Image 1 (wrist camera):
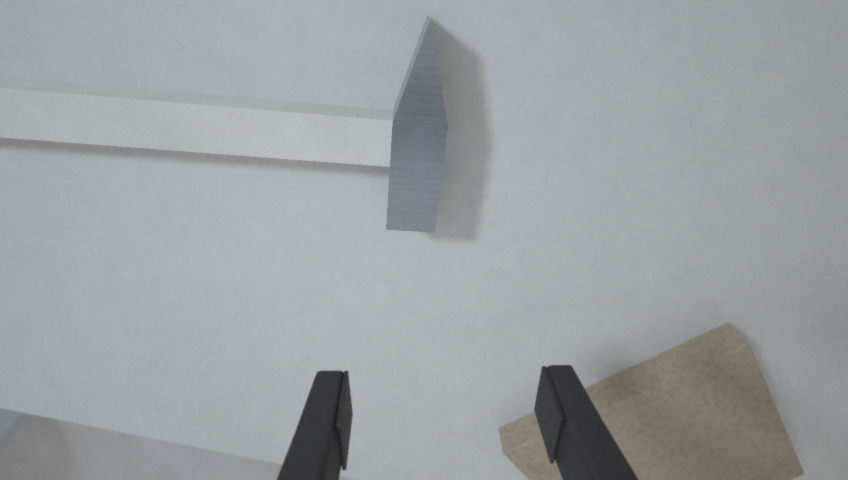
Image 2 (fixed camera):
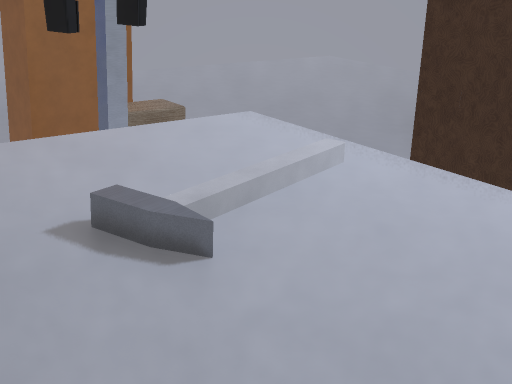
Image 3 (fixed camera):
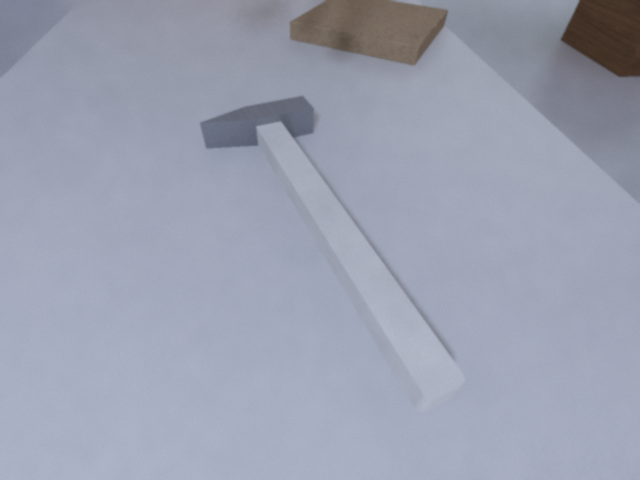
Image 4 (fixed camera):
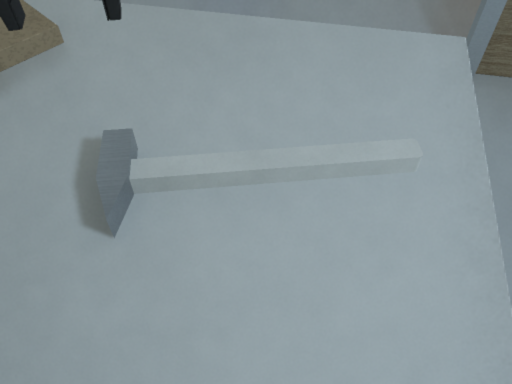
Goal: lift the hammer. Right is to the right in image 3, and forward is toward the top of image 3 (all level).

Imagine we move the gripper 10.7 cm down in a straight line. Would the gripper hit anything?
No.
